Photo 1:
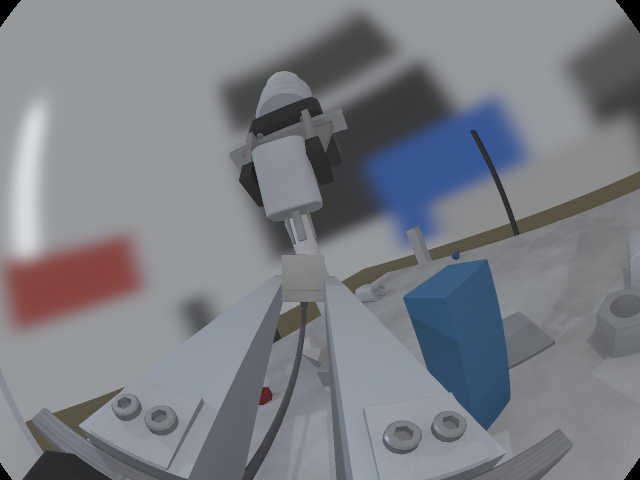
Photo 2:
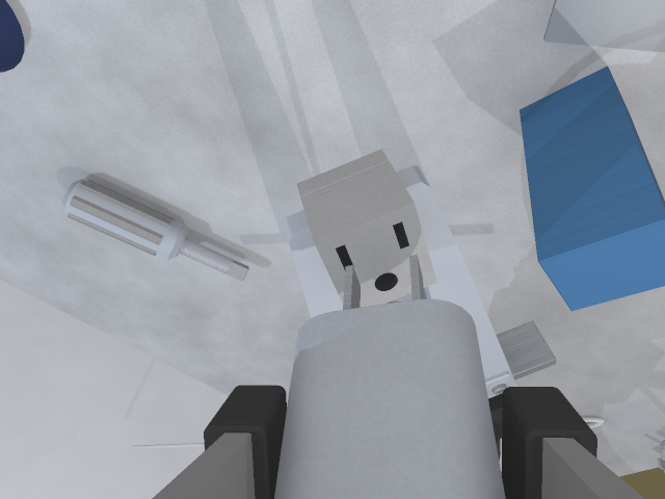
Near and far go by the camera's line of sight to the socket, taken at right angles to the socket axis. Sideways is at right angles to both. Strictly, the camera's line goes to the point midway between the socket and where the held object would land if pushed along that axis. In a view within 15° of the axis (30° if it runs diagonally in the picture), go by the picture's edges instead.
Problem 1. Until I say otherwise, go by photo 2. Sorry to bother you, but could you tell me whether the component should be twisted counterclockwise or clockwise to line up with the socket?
Counterclockwise

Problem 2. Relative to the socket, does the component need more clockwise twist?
No.

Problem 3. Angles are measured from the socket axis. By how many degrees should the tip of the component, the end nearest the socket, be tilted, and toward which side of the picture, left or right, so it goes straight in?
15.9° to the left

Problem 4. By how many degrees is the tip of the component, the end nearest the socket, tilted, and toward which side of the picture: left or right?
15.9° to the right

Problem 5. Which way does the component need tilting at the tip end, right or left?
Left
